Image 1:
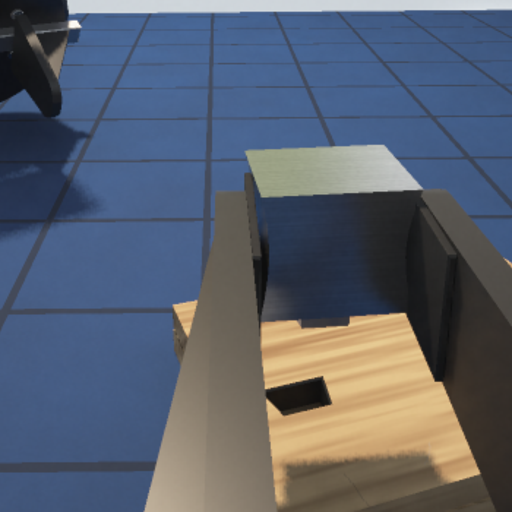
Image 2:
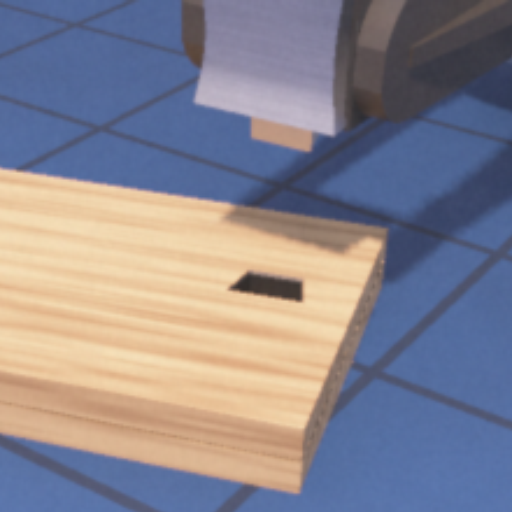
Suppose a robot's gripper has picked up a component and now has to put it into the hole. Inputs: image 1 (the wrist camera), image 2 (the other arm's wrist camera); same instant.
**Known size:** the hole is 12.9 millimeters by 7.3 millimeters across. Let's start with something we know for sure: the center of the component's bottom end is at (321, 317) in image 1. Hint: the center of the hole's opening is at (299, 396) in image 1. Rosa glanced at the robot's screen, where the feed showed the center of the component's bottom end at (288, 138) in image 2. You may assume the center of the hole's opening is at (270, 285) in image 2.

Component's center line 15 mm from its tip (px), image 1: (324, 241)
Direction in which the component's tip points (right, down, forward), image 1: [0.01, 0.95, 0.32]
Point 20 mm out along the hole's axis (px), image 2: (275, 175)
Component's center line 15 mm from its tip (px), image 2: (293, 44)
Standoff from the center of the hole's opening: 23.0 mm
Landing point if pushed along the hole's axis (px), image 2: (282, 264)
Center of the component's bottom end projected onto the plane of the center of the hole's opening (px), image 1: (316, 423)
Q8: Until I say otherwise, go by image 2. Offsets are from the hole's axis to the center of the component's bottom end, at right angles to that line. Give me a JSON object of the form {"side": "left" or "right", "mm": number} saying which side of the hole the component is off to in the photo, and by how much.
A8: {"side": "right", "mm": 1.9}
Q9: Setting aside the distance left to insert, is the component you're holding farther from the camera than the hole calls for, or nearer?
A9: Farther
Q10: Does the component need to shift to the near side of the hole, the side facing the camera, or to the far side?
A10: near
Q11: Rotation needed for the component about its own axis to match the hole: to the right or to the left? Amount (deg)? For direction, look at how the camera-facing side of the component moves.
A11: 13° right
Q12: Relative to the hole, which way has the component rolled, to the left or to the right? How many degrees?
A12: 13° left
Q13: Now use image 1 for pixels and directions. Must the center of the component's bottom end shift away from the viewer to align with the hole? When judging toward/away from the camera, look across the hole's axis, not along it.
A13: Yes
